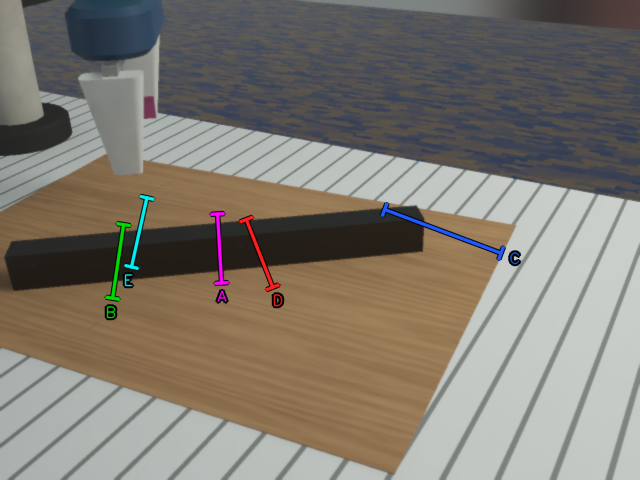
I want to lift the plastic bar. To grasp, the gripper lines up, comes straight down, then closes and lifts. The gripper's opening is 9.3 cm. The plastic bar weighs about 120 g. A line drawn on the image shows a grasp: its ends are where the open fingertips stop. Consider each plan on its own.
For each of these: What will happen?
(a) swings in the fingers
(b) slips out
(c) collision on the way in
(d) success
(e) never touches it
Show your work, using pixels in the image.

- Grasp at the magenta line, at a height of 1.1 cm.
Open fingertips: (217, 213) and (221, 282)
Way in: clear.
The fingers overlap it by 1.4 cm from their tips.
Width at the pads: 1.9 cm
Once gripped, the pads press on it head-on.
Weight: about 120 g
Center of mass: (222, 246), 0.2 cm horizontally from the middle of where it's gripped
The pads can hold that.
Answer: d

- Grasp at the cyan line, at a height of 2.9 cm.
Open fingertips: (146, 197) and (131, 266)
Way in: clear.
Between the pads: nothing. They close 0.5 cm short of it.
Answer: e
